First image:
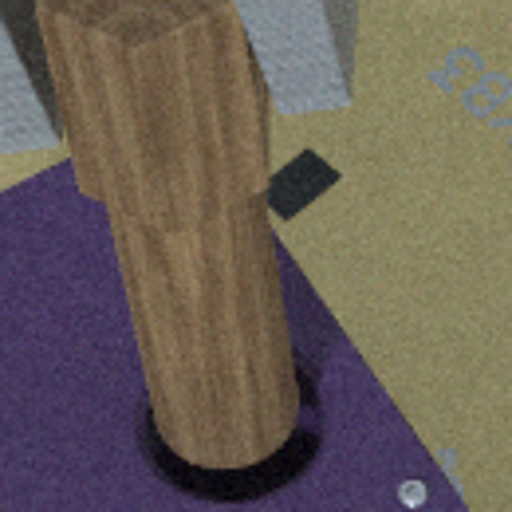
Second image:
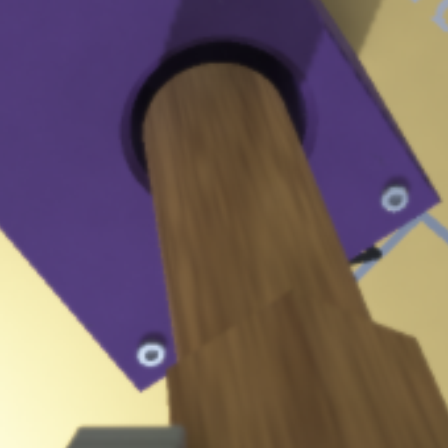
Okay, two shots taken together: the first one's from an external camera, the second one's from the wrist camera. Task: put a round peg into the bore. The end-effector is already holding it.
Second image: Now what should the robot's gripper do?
It's lined up and straight, so push it straight in.
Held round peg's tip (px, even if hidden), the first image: (228, 412)
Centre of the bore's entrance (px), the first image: (234, 417)
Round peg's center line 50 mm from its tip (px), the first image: (189, 216)
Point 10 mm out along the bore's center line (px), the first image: (227, 381)
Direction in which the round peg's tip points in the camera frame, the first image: [-0.07, 0.48, 0.88]
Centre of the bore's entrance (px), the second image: (220, 128)
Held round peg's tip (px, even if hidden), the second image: (215, 125)
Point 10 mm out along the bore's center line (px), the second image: (229, 159)
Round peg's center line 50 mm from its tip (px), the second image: (268, 320)
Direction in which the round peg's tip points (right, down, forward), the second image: [-0.20, -0.35, 0.91]
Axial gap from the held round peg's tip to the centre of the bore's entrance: 0 mm
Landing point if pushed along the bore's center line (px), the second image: (215, 124)
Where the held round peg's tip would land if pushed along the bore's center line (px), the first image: (228, 413)
